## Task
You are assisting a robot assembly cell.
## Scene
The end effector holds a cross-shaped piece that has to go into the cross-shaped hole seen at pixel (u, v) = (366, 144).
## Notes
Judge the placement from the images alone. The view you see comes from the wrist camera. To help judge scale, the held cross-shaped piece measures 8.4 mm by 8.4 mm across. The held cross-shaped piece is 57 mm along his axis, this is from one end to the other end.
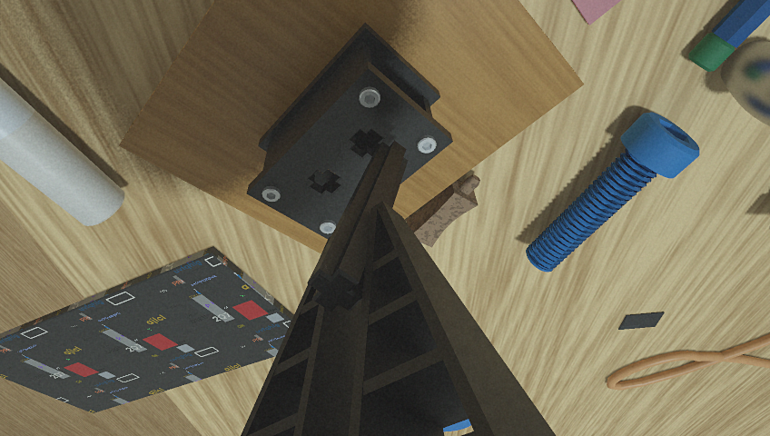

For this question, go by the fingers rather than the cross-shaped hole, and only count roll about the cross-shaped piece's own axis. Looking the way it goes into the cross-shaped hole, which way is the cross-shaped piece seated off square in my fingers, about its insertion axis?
Counterclockwise

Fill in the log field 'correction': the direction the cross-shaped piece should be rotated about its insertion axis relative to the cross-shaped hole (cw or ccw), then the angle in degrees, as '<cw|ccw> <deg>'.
cw 9

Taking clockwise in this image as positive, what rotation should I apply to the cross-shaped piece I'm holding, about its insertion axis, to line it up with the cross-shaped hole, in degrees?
+9°

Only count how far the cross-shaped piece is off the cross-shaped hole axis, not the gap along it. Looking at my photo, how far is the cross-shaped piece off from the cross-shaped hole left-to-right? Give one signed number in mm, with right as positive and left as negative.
+6.5 mm

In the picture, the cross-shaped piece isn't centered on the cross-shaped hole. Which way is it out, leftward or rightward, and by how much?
Rightward, 6.5 mm

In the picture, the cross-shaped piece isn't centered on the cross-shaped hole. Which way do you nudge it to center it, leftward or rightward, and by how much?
Leftward, 6.5 mm

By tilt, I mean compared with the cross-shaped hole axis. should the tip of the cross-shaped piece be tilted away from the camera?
no

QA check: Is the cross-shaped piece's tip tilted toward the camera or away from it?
The tip is tilted 16° away from the camera.

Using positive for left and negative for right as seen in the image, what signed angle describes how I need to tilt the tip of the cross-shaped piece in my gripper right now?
12°

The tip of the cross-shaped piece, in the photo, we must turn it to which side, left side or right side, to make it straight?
left

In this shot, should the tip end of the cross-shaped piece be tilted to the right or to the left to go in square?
It should be tilted to the left.

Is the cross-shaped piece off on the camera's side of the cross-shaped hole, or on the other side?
the camera's side
